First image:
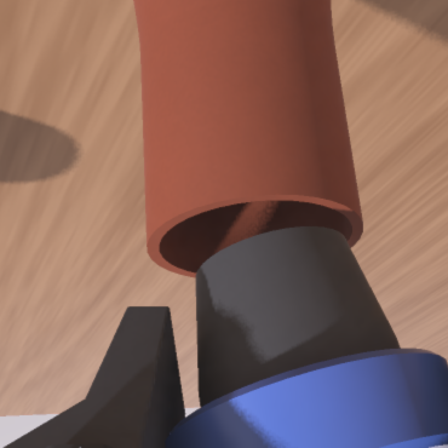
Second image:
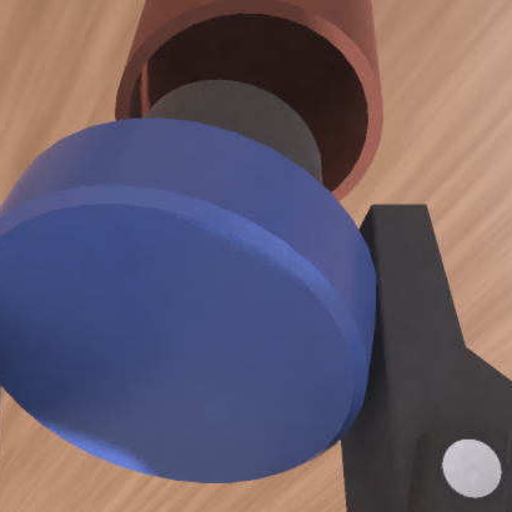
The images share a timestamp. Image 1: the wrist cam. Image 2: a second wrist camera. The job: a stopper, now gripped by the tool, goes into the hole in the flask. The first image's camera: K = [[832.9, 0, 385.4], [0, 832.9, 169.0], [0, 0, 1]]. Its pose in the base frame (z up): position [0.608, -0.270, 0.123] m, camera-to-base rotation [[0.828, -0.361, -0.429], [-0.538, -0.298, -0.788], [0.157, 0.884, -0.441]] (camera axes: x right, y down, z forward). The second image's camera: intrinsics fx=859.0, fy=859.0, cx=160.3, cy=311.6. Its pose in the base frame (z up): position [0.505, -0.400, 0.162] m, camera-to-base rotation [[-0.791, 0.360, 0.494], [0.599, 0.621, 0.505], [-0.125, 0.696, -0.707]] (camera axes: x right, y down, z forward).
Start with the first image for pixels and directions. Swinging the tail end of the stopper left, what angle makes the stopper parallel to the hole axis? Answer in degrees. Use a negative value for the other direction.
+8
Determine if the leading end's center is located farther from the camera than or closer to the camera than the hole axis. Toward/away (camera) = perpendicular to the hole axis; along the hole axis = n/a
closer
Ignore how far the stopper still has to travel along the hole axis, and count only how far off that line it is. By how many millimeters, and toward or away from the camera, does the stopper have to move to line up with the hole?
2 mm away from the camera.
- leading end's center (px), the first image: (272, 262)
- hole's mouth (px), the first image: (257, 242)
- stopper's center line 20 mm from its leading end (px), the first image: (309, 403)
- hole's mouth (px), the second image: (246, 127)
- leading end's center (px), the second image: (226, 164)
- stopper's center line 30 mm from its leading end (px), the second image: (156, 354)
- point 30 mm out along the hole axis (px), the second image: (228, 307)
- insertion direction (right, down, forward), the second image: [0.12, -0.70, 0.71]
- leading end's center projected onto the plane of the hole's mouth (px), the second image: (229, 143)
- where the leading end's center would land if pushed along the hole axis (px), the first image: (269, 234)
